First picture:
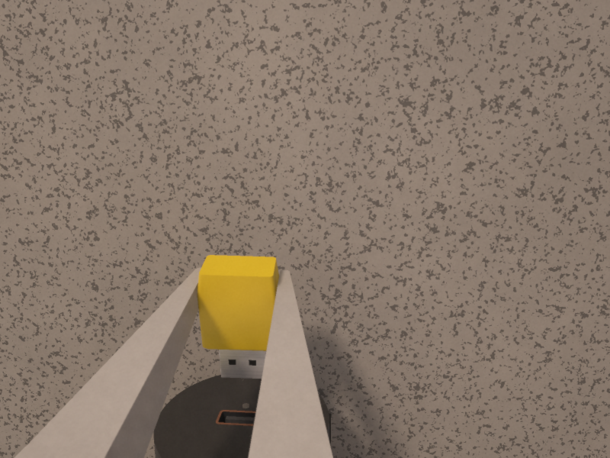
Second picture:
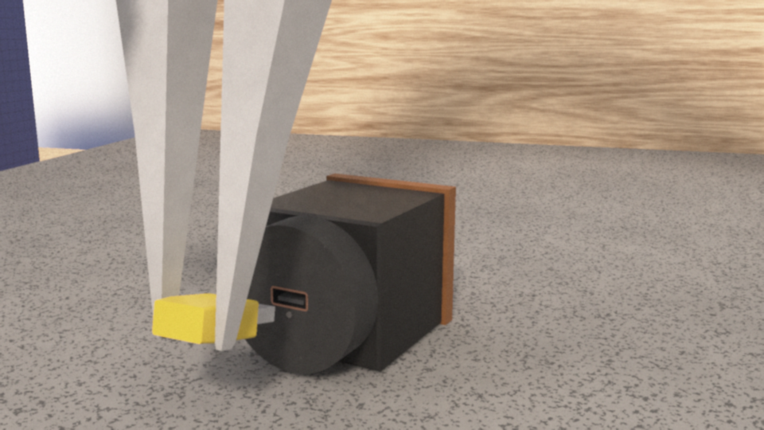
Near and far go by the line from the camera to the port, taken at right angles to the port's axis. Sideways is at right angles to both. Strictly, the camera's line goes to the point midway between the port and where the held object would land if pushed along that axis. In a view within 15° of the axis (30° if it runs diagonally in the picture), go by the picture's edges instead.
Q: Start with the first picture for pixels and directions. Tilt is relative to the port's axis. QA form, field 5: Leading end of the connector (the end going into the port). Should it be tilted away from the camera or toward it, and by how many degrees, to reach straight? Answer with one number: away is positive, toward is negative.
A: -14°
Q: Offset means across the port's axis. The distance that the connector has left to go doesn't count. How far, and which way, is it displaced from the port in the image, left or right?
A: 1.0 mm right
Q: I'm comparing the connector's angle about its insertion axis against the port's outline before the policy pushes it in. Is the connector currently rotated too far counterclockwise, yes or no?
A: Yes.
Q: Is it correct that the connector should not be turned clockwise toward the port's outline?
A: No
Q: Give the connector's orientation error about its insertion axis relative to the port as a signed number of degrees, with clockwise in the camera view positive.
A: -3°
